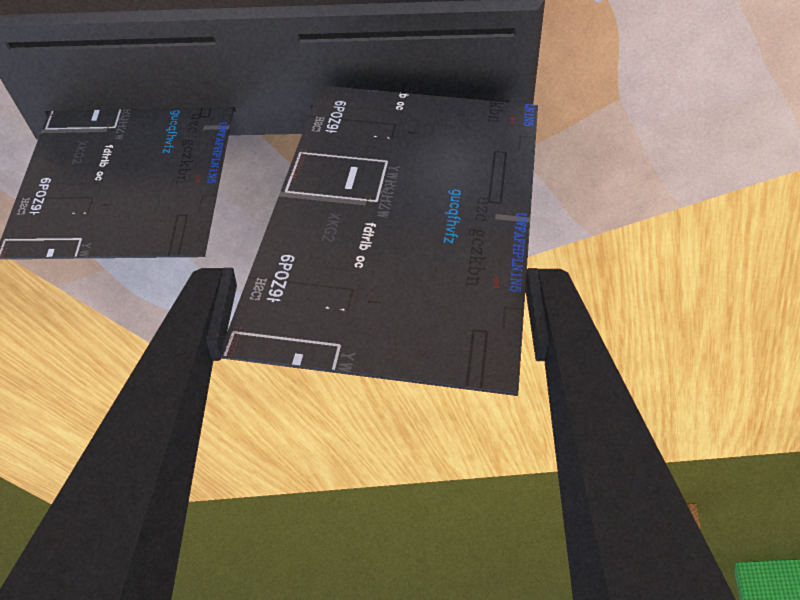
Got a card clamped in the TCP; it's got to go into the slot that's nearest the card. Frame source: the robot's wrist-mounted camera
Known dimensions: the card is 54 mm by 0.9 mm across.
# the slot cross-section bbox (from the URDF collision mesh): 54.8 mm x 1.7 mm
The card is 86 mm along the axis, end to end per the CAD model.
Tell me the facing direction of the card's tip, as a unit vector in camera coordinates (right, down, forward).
[0.15, -0.74, 0.65]
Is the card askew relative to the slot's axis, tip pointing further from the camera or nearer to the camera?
further
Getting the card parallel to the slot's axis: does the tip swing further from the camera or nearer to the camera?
nearer
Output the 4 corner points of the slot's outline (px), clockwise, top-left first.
(301, 35), (511, 29), (510, 35), (302, 40)
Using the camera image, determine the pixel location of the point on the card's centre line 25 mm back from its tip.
(413, 159)
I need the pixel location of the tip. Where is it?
(427, 96)
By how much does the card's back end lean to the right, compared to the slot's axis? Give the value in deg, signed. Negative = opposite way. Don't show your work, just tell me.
-7
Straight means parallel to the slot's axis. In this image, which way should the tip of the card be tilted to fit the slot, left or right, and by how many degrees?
Left, 7 degrees
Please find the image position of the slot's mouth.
(405, 35)
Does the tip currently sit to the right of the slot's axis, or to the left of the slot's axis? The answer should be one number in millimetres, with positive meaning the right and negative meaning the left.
6
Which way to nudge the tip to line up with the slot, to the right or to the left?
left
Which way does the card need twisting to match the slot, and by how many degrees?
Counterclockwise, 2°
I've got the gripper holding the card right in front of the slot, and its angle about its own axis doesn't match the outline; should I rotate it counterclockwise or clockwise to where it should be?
Rotate it 2° counterclockwise.
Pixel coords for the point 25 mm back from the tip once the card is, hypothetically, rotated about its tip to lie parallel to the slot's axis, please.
(427, 171)
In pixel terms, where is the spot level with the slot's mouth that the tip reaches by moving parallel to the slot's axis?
(428, 47)
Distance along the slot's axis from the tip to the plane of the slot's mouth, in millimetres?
18 mm
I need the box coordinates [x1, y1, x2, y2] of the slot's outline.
[301, 29, 511, 40]
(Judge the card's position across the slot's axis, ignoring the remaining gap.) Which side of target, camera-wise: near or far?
Far.
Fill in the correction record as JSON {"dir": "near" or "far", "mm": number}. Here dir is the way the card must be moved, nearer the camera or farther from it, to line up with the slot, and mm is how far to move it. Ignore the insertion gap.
{"dir": "near", "mm": 4}
